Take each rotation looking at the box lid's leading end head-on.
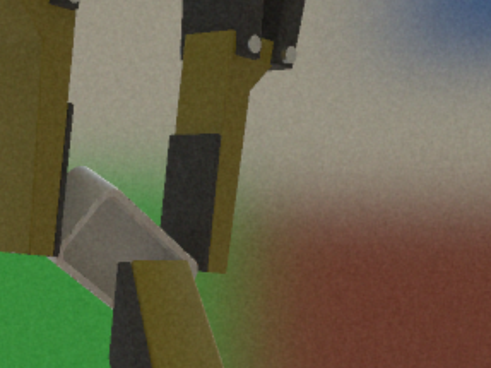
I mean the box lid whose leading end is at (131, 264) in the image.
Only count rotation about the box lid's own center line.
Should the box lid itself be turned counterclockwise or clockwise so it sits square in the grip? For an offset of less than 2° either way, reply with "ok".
Counterclockwise

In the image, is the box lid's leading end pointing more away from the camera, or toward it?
Toward

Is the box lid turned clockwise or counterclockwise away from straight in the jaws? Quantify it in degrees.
Clockwise, 23°
